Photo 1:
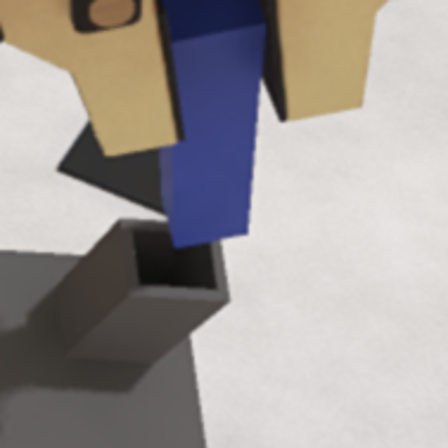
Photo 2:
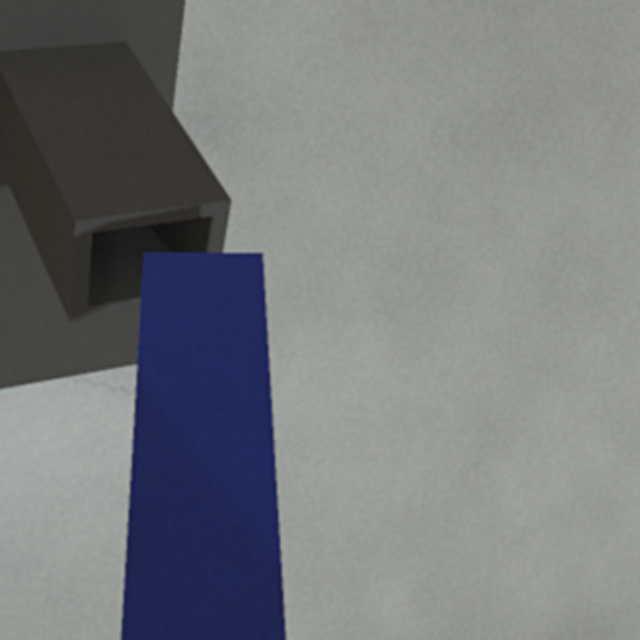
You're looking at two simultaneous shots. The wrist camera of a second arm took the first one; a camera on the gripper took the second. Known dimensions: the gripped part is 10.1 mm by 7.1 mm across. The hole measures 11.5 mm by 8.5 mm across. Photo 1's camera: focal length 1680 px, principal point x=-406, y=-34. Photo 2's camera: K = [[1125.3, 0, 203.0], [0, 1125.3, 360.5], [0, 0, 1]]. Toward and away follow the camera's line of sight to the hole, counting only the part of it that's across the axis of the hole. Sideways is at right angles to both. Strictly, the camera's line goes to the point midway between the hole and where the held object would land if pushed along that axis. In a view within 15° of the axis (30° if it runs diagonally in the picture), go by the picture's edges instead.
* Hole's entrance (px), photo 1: x=174, y=259
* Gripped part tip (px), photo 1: x=204, y=218
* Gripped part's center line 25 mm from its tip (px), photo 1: x=205, y=151
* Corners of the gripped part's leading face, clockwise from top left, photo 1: x=162, y=201, x=234, y=188, x=248, y=234, x=174, y=248
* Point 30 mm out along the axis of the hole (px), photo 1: x=261, y=178
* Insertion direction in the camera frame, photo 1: [-0.07, 0.50, 0.86]
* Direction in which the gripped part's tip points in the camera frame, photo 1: [0.30, 0.47, 0.83]
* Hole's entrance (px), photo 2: x=149, y=262
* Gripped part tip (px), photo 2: x=203, y=284
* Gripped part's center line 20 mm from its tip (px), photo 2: x=203, y=461
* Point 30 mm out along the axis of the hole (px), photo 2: x=283, y=506
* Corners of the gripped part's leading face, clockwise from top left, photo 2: x=143, y=252, x=263, y=252, x=260, y=315, x=146, y=315
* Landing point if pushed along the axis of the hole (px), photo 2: x=171, y=230
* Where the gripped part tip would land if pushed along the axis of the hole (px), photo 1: x=183, y=238

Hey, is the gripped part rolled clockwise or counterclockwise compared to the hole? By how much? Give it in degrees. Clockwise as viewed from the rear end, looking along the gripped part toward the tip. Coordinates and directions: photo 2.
7 degrees counterclockwise

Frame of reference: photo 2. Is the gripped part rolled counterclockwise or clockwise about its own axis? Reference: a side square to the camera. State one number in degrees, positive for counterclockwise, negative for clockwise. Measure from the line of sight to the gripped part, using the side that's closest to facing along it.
0

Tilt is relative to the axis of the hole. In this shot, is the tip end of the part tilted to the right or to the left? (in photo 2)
It's tilted to the right.

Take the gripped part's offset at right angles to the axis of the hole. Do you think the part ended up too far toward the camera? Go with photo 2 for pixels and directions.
Yes

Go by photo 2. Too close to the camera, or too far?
Too close.

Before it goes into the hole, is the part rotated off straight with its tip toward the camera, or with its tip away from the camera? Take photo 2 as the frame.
It's rotated with its tip away from the camera.

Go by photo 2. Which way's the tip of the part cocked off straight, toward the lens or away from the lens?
Away
